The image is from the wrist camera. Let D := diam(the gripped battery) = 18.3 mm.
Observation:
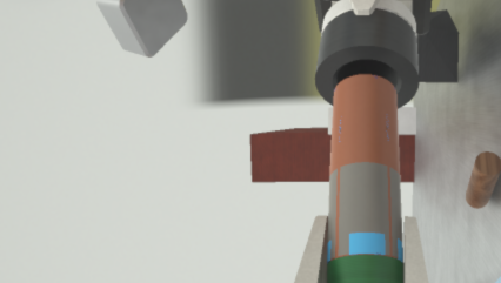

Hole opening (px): [366, 83]
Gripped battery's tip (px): [365, 93]
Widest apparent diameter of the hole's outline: 61 px
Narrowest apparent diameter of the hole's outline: 40 px
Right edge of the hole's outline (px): [397, 84]
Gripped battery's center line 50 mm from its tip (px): [365, 258]
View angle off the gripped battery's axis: 51°
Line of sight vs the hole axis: 48°
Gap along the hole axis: 11.8 mm
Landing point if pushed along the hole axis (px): [366, 65]
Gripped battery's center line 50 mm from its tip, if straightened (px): [359, 257]
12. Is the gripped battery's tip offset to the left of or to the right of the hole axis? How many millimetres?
Left, 0.4 mm
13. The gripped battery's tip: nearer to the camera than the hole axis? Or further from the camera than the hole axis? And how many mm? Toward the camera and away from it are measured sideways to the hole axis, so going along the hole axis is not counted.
Nearer, 8.3 mm
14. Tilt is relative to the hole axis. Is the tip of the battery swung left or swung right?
It's swung left.
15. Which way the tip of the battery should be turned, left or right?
It should be turned to the right.
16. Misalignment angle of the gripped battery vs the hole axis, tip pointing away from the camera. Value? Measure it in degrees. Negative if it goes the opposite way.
-1
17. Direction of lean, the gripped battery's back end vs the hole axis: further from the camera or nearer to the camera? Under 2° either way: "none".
none
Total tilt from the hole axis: 2°
